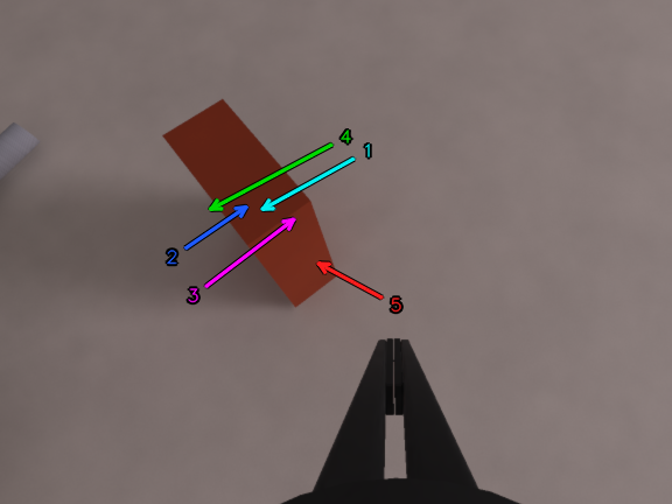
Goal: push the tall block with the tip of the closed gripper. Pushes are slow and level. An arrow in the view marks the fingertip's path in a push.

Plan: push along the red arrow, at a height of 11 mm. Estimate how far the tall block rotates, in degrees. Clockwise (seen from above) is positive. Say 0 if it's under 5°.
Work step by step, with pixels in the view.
The push goes from [381, 297] to [319, 263].
In the view, it goes mostly left.
The center of mass is at [263, 216]. Projected to the push's height, it's at [279, 243].
The push's line passes through the center of mass.
Pushing left, through the center of mass, slides it with almost no turn.
Answer: 0
